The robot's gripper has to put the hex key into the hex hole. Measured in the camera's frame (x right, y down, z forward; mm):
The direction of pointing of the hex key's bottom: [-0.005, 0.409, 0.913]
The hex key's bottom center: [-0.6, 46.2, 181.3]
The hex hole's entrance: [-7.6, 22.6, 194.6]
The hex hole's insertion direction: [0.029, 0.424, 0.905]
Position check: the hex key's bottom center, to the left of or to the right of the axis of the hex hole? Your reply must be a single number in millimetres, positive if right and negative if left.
7.0
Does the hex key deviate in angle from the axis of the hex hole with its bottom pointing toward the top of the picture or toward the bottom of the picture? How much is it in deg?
1° up
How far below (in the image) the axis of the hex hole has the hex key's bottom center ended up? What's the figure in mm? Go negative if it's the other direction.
27.0
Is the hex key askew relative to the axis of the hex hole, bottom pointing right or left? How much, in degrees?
2° left
